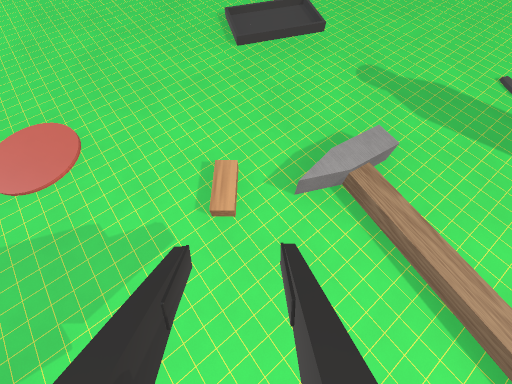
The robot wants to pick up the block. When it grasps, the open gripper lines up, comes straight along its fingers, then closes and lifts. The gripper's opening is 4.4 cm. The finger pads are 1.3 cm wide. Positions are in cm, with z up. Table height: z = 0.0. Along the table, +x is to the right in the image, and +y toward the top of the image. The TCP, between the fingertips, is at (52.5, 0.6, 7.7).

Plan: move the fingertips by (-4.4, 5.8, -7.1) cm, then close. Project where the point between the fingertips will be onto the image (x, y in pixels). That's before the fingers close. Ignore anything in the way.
(195, 206)

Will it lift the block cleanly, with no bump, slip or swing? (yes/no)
no

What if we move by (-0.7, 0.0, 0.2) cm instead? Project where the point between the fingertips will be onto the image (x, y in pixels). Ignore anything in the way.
(221, 253)

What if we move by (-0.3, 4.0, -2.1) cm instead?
(235, 200)

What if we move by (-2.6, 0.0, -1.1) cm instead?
(189, 259)

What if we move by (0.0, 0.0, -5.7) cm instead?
(242, 272)

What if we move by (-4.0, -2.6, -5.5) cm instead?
(179, 314)

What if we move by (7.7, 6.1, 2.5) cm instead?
(384, 125)

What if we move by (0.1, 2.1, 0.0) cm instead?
(239, 214)

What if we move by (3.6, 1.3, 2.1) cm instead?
(316, 214)
